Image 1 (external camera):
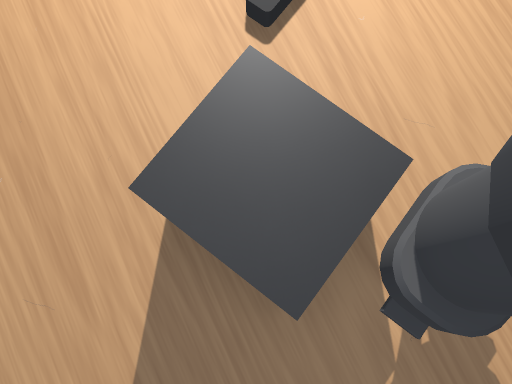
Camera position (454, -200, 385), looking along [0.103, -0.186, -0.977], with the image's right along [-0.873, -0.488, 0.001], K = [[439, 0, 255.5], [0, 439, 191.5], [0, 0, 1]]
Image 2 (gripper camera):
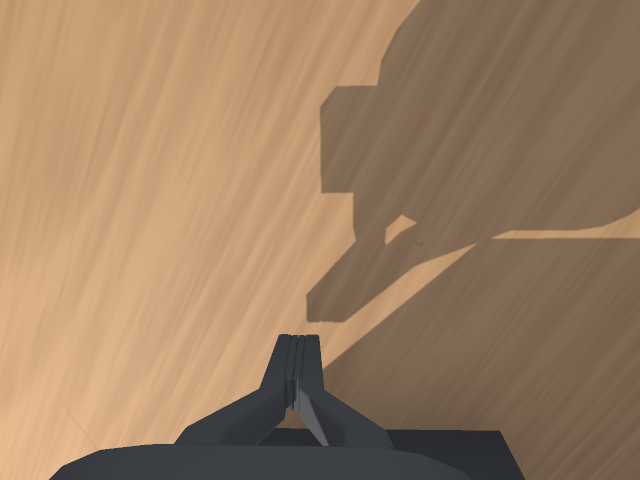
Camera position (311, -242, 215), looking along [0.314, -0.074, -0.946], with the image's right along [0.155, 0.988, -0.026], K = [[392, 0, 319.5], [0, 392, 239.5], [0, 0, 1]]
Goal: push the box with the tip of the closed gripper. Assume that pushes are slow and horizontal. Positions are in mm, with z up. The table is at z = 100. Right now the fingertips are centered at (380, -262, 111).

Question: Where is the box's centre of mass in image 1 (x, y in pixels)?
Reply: (269, 193)
